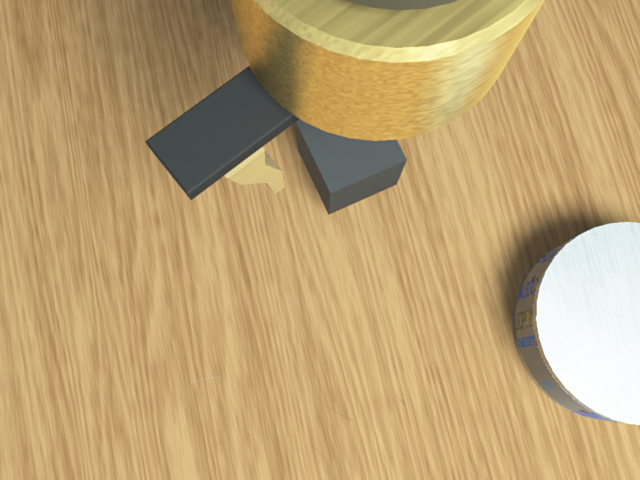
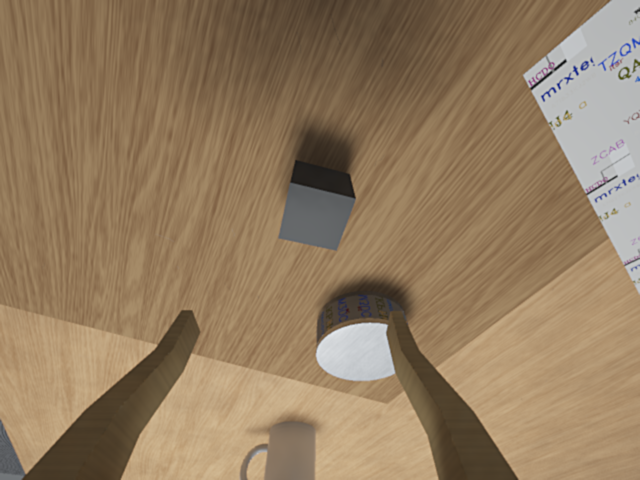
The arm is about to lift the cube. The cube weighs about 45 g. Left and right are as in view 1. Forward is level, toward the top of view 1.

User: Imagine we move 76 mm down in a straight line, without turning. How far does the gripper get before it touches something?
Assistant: All the way
